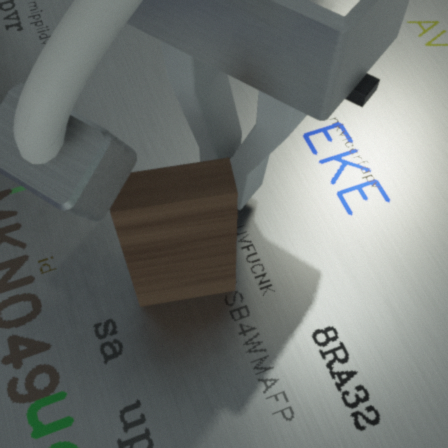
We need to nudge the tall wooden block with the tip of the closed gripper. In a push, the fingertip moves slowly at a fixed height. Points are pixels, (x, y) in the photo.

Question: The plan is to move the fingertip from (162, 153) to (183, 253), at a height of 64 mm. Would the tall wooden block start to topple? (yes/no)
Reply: yes
